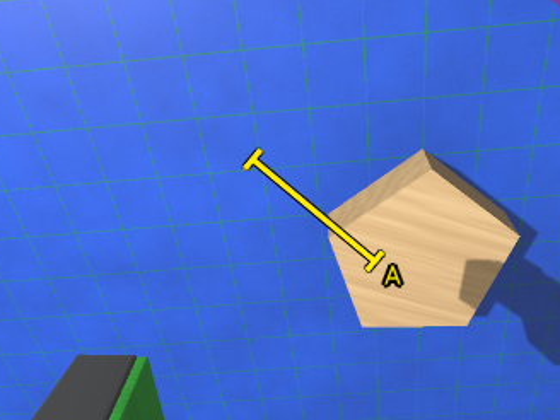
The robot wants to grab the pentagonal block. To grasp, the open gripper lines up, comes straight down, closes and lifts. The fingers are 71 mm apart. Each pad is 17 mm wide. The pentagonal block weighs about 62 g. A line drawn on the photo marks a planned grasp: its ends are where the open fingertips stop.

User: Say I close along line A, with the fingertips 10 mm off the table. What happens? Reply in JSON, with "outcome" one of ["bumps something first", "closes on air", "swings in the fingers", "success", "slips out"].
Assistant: {"outcome": "bumps something first"}
